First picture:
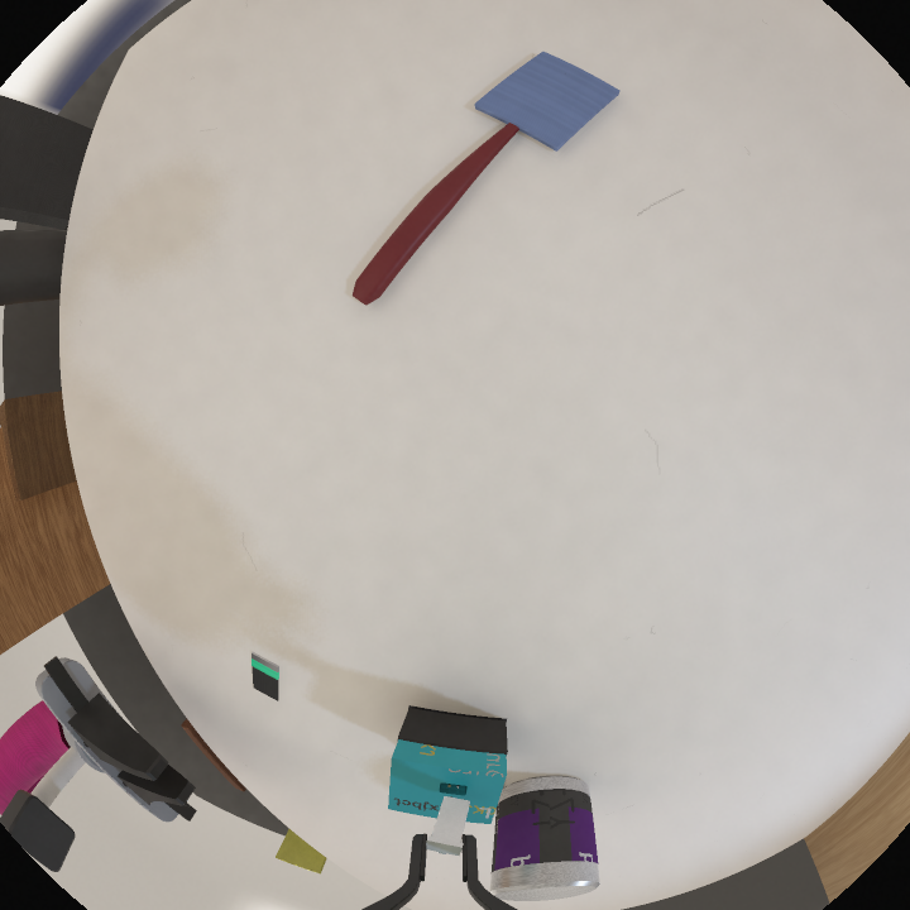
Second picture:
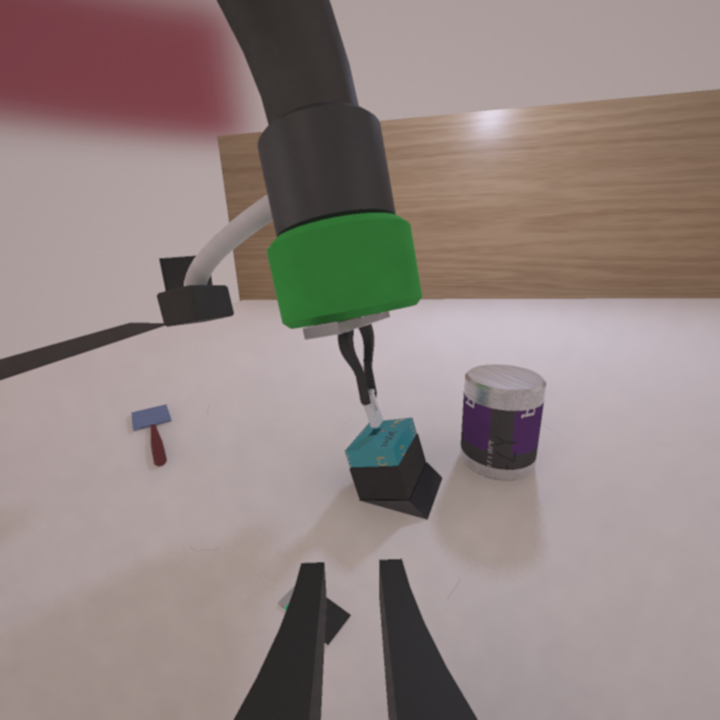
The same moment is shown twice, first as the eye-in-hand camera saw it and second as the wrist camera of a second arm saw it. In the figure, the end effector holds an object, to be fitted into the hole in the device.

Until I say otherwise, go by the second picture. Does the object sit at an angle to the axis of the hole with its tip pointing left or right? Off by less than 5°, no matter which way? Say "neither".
neither
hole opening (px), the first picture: (453, 789)
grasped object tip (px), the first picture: (456, 802)
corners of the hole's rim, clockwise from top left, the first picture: (440, 782), (468, 786), (465, 795), (438, 792)
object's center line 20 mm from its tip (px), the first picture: (444, 843)
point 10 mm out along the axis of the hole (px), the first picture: (450, 808)
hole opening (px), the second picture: (375, 431)
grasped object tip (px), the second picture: (377, 423)
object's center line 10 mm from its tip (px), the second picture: (372, 410)
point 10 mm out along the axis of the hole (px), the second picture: (370, 417)
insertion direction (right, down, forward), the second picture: [0.29, 0.94, 0.19]
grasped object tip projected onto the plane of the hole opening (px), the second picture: (379, 430)
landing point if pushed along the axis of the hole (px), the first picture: (457, 793)
